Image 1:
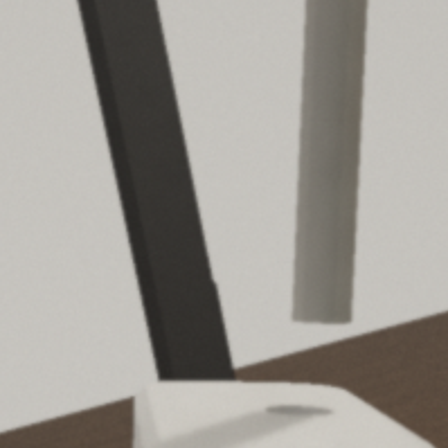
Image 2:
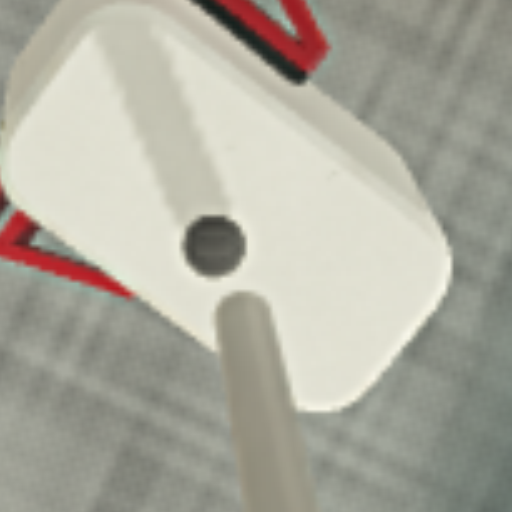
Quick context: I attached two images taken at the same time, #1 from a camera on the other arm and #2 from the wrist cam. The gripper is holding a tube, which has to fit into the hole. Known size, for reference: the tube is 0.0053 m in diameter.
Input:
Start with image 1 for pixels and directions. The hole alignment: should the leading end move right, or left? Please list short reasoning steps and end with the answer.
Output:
Leading end at (321, 321), hole at (299, 410)
Gap along the axis ≈ 7.3 mm
Pushed straight in, it lands at (317, 403)
Its miss has a component of 18.0 px right
Scale that way ≈ 11.54 px/mm
Offset = 18.0 / 11.54 = 1.6 mm
=> Left
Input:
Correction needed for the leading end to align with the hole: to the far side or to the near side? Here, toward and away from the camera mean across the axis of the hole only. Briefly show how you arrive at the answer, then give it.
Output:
Image 1: leading end at (321, 321), hole at (299, 410)
Image 2: leading end at (243, 319), hole at (214, 246)
Let g be the gap along the axis, d the offset away from image 1's camera, and s the offset to the right in image 1
s ≈ 1.6 mm
In image 1 it looks 8.0 mm out along the axis: 0.99 g + 0.14 d = 8.0
In image 2 it looks 6.8 mm out along the axis: 0.24 g + 0.82 d + 0.51 s = 6.8
Solving: g = 7.4 mm, d = 5.1 mm
=> Near side
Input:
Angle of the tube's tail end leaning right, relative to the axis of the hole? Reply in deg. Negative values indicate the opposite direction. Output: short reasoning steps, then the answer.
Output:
Leading end at (321, 321)
20 mm back along its center line: (332, 90)
If it were straight, that would be at (332, 90)
The difference has a component of 0.0 px right
At about 11.71 px/mm, that's 0.0 / 11.71 = 0.0 mm
Its tail end leans asin(0.0 / 20) = 0° that way
=> 0
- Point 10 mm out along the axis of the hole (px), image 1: (304, 293)
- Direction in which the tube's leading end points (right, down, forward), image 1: [-0.03, 0.99, 0.13]
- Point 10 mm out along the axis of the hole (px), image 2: (219, 273)
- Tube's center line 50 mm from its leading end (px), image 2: (280, 505)
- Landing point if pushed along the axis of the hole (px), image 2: (238, 298)
